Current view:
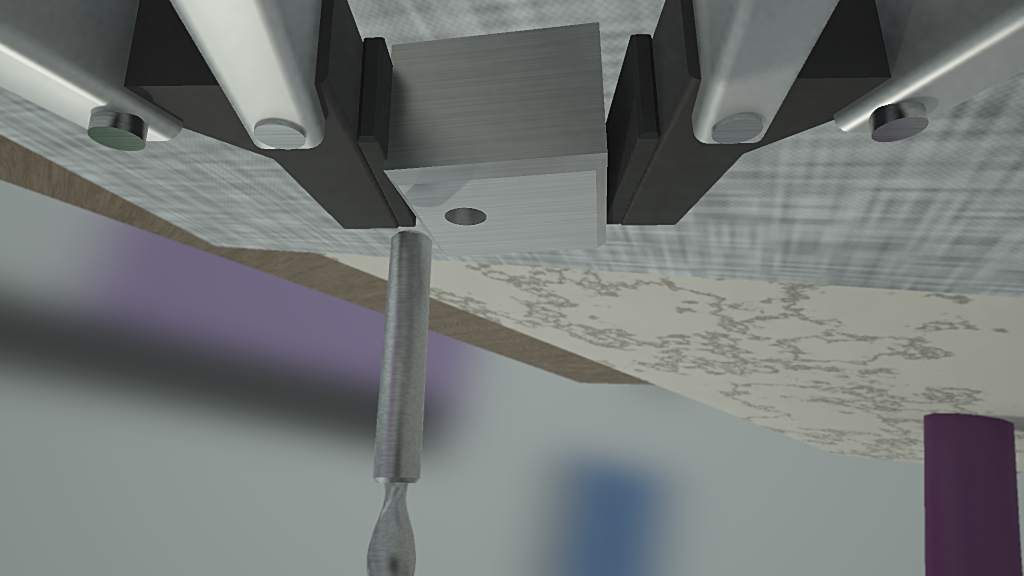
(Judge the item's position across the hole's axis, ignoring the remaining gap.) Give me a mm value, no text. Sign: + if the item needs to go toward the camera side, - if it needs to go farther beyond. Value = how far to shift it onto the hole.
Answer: -2

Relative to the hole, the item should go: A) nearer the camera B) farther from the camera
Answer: B

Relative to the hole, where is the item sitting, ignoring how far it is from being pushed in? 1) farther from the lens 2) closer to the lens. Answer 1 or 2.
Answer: 2

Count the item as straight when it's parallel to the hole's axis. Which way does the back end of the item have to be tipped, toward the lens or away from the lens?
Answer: Away from the lens

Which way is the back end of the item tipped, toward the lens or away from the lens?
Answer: Toward the lens

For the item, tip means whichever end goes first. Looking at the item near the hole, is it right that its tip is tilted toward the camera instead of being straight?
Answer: No

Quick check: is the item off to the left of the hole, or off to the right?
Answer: It's off to the left.
